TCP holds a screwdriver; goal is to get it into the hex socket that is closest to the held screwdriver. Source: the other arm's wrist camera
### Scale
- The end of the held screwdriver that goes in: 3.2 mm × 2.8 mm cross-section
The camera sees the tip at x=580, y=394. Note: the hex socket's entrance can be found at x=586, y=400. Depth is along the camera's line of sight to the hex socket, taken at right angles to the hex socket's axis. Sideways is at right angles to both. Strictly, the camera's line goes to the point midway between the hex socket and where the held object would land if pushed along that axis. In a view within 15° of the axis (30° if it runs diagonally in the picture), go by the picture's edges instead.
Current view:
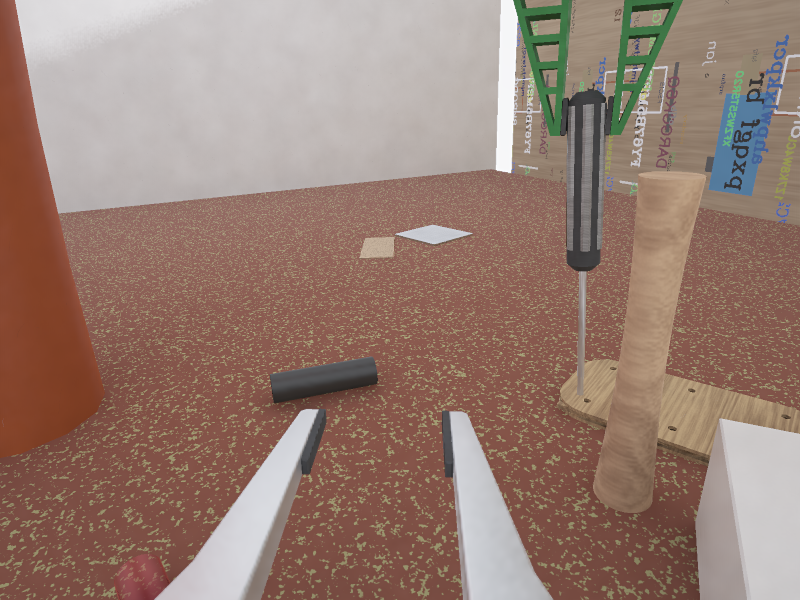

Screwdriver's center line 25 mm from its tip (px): x=581, y=347
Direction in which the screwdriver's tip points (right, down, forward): [0.10, 0.94, 0.32]
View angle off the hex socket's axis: 58.4°
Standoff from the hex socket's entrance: 2.5 mm
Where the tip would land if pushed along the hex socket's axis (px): x=579, y=398
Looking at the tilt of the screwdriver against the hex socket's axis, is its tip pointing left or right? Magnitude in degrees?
4.0° right
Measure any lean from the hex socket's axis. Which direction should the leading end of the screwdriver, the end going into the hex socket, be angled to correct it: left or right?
left
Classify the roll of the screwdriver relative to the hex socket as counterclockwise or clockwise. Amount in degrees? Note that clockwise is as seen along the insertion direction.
Unclear from this view: somewhere between 7.0° clockwise and 58.0° counterclockwise. A closer look or another angle would help.
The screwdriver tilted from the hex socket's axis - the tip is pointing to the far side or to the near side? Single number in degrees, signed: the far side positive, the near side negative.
-1.2
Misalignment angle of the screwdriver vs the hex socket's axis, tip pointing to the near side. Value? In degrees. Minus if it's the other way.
1.2
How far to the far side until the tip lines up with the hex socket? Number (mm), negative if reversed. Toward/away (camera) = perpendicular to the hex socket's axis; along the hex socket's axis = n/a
-0.6
